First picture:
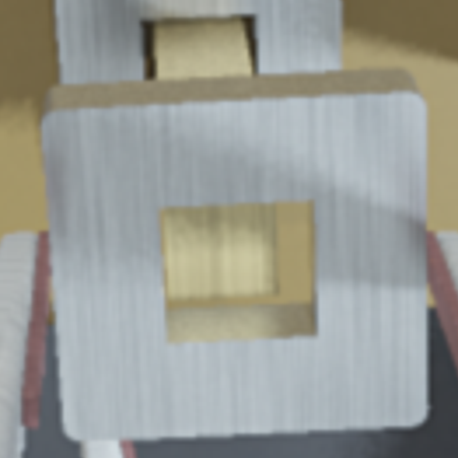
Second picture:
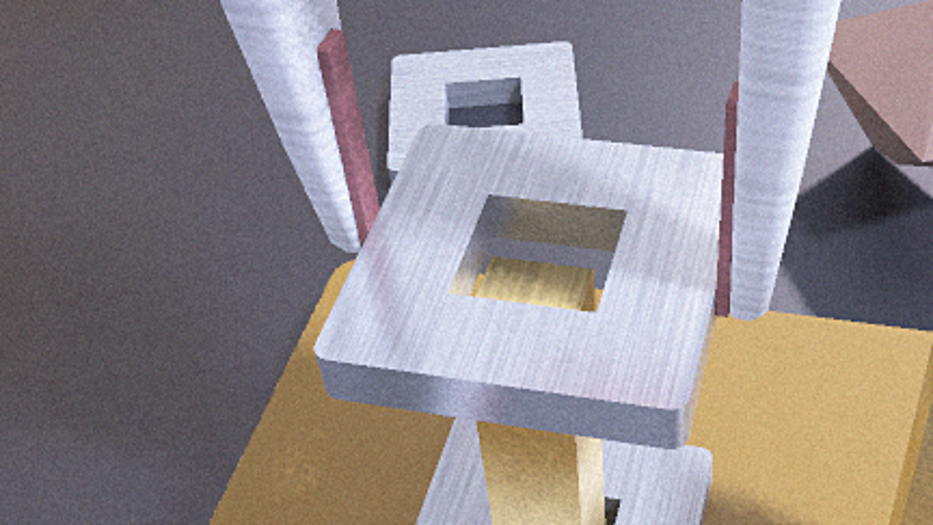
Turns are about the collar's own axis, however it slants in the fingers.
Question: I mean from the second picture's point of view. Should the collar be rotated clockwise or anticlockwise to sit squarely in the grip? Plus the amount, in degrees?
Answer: clockwise, 3.2°
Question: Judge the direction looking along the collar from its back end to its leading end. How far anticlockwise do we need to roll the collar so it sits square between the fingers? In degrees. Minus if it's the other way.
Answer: -3.2
